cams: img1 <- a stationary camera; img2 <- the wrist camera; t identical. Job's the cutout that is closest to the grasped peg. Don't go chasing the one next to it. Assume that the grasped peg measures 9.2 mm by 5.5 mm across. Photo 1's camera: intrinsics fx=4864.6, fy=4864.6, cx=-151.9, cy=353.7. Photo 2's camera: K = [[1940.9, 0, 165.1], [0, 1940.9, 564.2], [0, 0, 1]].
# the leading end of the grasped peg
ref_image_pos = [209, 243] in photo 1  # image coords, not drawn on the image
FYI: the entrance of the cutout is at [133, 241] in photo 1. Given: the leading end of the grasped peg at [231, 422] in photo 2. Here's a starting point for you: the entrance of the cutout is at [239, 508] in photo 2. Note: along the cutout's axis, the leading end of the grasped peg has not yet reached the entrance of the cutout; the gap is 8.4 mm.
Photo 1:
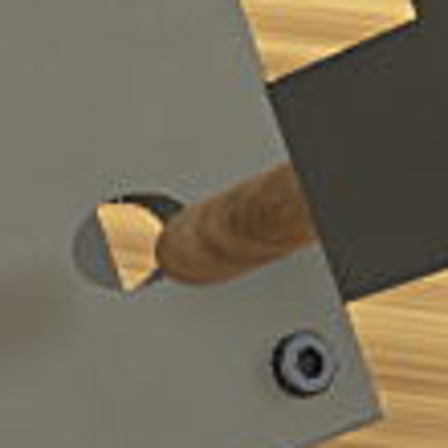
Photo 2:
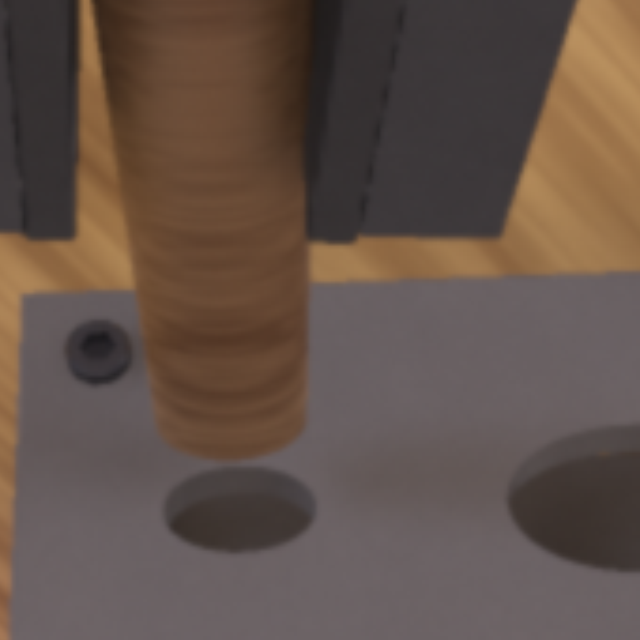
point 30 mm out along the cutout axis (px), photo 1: [379, 160]
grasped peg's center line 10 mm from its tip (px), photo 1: [287, 208]
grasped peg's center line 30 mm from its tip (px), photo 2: [212, 146]
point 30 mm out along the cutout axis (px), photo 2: [220, 245]
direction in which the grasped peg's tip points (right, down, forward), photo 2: [0.06, 0.36, 0.93]
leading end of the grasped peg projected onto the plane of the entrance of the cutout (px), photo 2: [235, 484]
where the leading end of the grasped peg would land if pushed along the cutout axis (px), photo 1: [145, 264]

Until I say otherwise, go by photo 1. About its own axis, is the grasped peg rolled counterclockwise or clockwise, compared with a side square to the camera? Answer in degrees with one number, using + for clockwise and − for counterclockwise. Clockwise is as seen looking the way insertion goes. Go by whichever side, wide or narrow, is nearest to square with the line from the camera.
4

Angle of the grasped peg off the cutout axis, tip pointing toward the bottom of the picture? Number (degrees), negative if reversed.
4
